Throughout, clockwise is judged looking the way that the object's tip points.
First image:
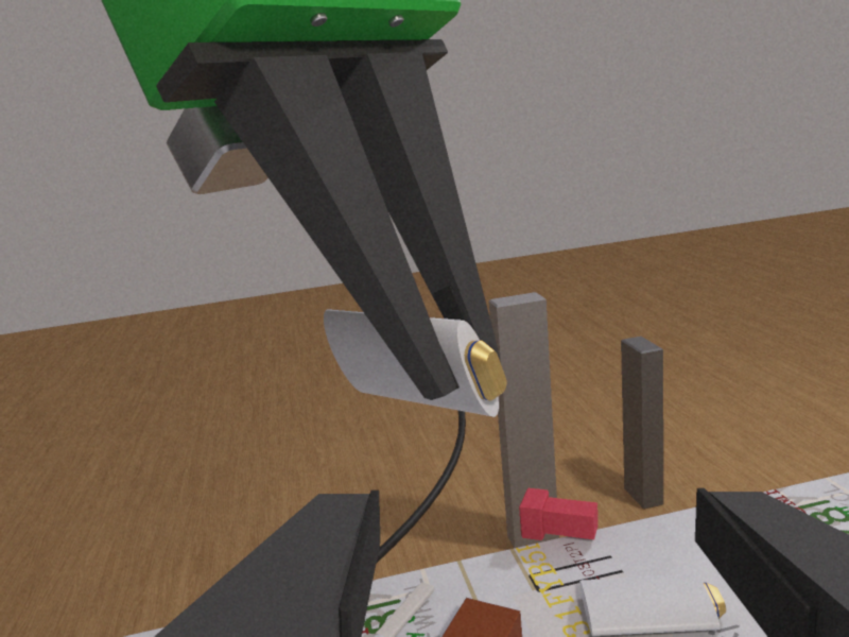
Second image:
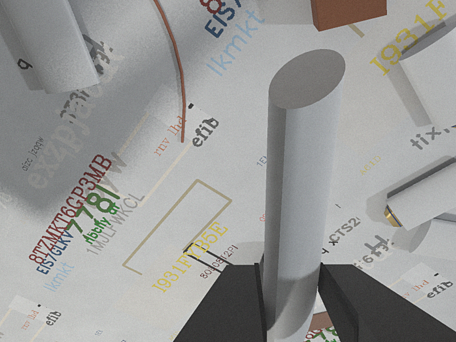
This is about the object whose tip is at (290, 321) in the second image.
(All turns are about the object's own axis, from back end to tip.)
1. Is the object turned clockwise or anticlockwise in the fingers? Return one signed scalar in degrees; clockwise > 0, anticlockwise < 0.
19
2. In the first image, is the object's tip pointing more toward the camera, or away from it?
toward
